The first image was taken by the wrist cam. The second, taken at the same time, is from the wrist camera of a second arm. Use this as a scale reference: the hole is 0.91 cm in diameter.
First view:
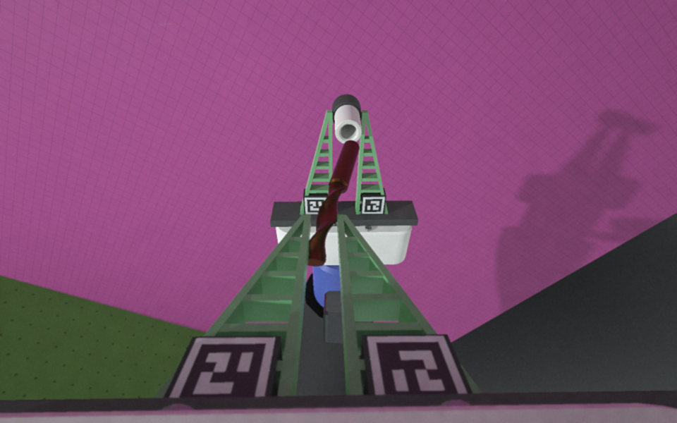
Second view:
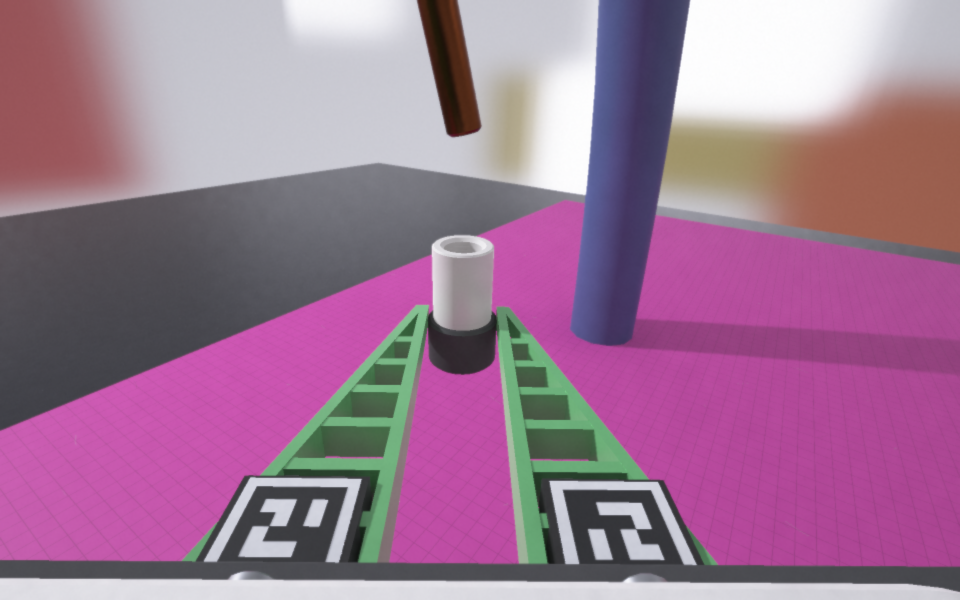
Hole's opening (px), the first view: [348, 132]
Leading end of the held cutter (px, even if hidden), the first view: [351, 146]
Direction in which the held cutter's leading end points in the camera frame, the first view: [0.21, -0.66, 0.73]
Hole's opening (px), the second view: [463, 244]
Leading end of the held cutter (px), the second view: [465, 133]
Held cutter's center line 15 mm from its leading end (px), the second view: [449, 59]
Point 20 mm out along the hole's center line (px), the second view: [464, 156]
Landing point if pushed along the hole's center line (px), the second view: [463, 236]
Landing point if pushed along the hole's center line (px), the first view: [349, 122]
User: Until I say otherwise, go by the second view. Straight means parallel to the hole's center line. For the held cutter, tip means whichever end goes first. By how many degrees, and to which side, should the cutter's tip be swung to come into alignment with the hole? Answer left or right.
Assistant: 13 degrees, left
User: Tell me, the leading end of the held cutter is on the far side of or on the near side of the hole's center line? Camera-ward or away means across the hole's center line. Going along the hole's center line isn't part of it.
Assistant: Far side
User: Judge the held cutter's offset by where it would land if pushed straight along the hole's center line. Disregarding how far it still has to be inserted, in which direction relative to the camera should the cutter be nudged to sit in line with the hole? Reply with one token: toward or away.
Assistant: toward
